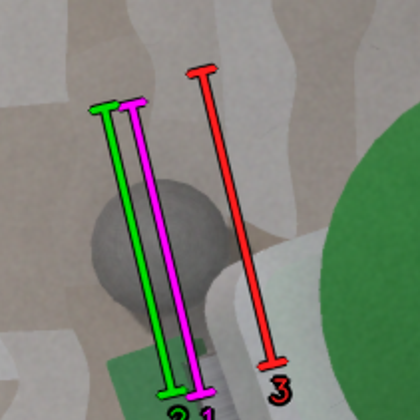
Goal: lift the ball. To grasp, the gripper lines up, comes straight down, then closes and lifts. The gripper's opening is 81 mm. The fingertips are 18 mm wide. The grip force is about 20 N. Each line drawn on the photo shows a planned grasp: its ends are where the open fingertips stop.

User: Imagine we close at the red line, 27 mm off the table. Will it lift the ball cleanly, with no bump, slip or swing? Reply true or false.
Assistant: false
